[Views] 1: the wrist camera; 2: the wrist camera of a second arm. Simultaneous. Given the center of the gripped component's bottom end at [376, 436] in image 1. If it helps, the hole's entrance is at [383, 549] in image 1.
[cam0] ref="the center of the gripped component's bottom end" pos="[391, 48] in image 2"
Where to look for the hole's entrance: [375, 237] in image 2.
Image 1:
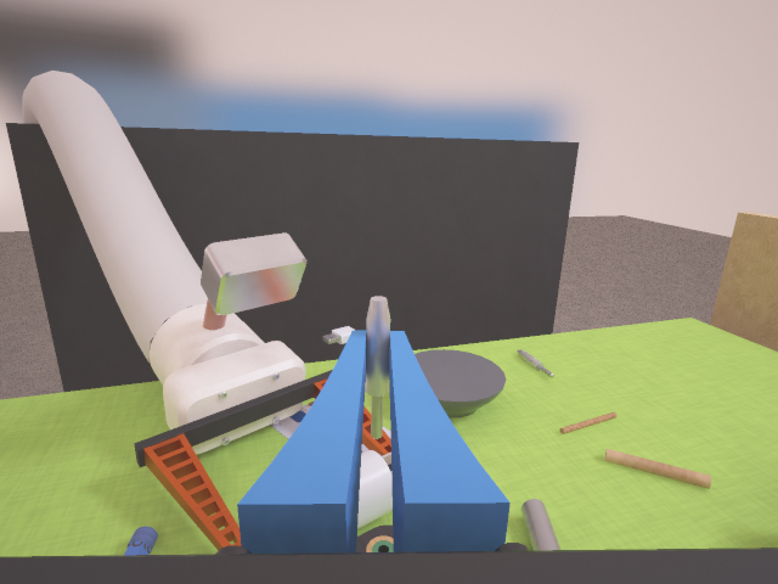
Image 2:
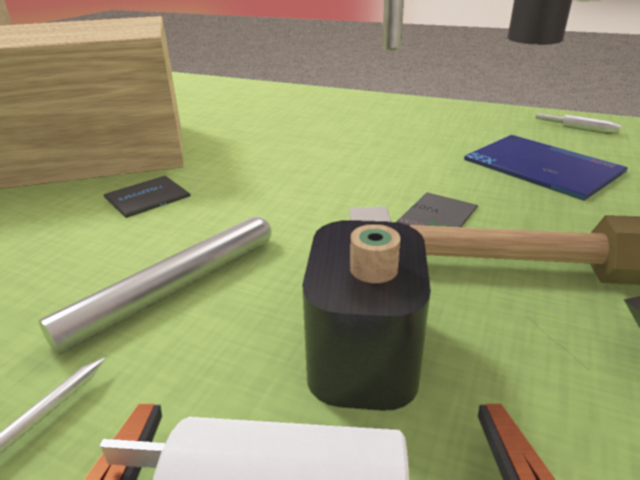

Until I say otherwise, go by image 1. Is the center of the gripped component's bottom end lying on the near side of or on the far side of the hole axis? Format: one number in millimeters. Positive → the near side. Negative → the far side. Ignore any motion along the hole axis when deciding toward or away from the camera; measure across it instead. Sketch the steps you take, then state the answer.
Image 1: lower end at [376, 436], hole at [383, 549]
Image 2: lower end at [391, 48], hole at [375, 237]
Let g be the gap along the axis, d the offset away from image 1's camera, and s the offset to the right in image 1
s ≈ -3.2 mm
In image 1 it looks 34.3 mm out along the axis: 0.68 g + 0.73 d + 0.01 s = 34.3
In image 2 it looks 38.9 mm out along the axis: 0.85 g - 0.44 d + 0.29 s = 38.9
Solving: g = 48.0 mm, d = 2.3 mm
Answer: -2.3
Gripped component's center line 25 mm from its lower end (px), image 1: [377, 371]
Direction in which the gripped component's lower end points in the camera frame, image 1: [-0.03, 0.95, 0.31]
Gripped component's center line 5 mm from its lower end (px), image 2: [392, 22]
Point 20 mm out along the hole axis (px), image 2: [378, 166]
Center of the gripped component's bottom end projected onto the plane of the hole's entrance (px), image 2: [380, 244]
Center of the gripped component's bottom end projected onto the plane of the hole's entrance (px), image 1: [375, 545]
